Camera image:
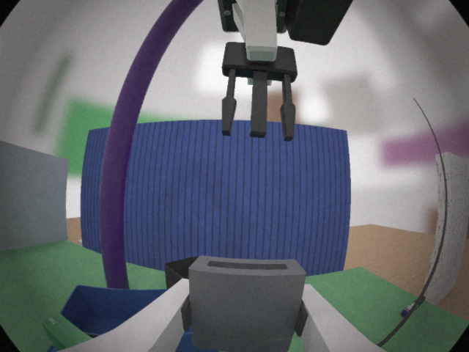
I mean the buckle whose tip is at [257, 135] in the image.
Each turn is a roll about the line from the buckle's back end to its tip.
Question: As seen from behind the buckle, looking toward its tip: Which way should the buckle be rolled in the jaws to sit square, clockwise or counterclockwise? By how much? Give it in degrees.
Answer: 3 degrees clockwise
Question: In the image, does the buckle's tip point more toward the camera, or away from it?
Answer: Toward
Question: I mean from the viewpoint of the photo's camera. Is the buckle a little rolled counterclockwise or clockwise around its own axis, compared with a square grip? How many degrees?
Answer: 3 degrees clockwise
